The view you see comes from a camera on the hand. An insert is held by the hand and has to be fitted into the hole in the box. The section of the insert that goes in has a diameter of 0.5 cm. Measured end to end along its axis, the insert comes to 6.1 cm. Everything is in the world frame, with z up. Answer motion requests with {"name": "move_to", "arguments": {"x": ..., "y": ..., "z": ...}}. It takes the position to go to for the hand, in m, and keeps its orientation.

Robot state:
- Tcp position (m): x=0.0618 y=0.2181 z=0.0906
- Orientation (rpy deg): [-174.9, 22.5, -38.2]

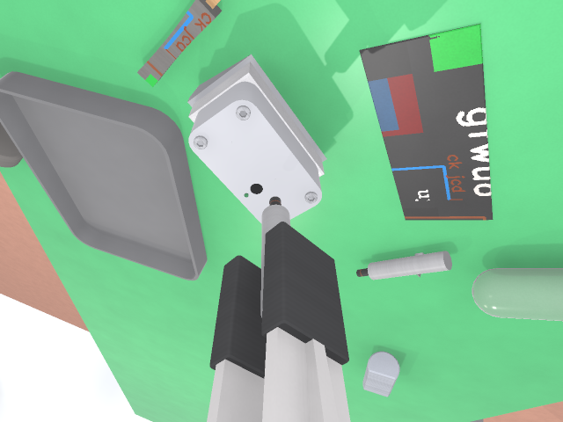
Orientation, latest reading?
[-174.9, 22.5, -38.2]
